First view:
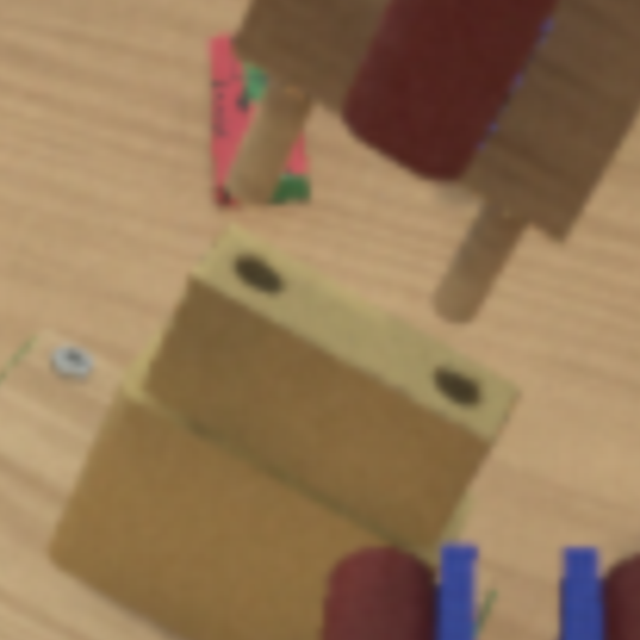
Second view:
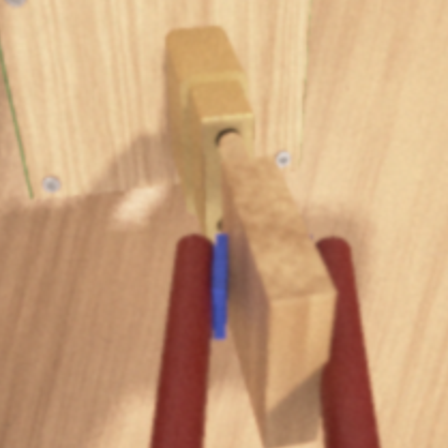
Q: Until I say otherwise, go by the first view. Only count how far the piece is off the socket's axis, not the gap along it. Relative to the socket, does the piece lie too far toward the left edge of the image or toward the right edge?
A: It lies too far toward the left edge.
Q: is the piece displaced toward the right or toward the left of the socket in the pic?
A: toward the left
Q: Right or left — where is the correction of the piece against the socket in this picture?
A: Right
